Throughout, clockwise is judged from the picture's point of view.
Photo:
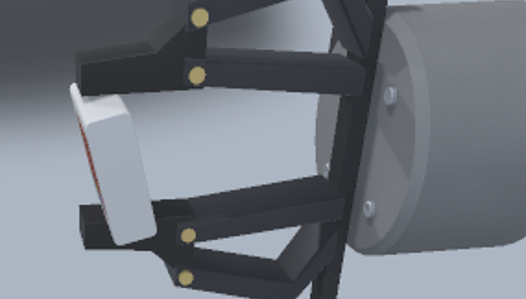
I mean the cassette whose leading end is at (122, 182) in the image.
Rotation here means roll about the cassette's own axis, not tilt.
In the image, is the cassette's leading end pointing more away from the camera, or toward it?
Toward

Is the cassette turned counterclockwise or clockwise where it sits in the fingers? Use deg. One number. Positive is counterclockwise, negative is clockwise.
13
